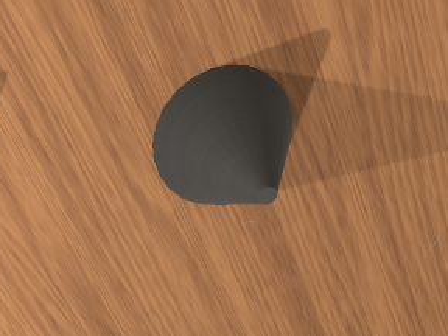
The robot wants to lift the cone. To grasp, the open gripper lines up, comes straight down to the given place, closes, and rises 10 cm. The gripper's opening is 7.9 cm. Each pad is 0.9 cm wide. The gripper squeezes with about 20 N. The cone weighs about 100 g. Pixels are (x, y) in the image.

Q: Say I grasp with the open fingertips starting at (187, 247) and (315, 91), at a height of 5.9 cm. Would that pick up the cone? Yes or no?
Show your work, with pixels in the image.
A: Way in: clear.
The fingers overlap it by 2.1 cm from their tips.
Width at the pads: 2.2 cm
Once gripped, the pads press on it about 20° from head-on.
Weight: about 100 g
Center of mass: (232, 152), 0.4 cm horizontally from the middle of where it's gripped
The pads can hold that.
Answer: Yes
